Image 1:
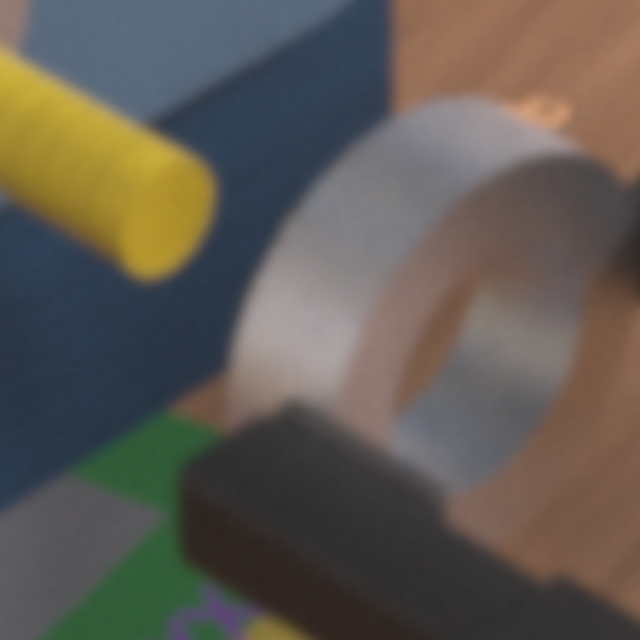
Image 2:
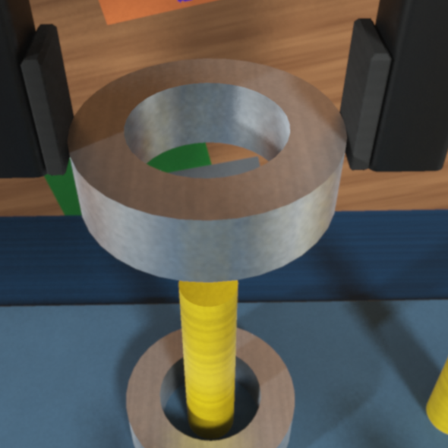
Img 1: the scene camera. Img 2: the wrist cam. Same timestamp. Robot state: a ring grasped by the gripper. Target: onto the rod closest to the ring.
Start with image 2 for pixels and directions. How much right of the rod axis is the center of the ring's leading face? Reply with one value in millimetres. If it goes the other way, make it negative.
0.2
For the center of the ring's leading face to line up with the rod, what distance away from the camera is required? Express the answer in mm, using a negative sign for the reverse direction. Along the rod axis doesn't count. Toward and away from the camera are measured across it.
3.2
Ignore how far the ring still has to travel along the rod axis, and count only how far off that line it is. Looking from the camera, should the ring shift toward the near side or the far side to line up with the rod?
Far side
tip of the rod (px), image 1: (168, 217)
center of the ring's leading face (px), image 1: (388, 312)
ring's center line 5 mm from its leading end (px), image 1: (437, 340)
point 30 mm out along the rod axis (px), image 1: (453, 383)
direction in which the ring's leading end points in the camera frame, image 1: [-0.71, -0.46, 0.53]
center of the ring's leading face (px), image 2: (207, 187)
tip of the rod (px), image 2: (208, 283)
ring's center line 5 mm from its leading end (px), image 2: (207, 157)
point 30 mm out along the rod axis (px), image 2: (205, 134)
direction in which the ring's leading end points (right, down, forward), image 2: [0.02, 0.74, 0.67]
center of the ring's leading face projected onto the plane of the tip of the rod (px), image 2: (209, 298)
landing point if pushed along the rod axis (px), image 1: (165, 184)
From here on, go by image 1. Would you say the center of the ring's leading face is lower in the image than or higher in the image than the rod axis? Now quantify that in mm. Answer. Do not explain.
higher, 2.1 mm
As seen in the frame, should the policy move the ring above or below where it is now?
Below
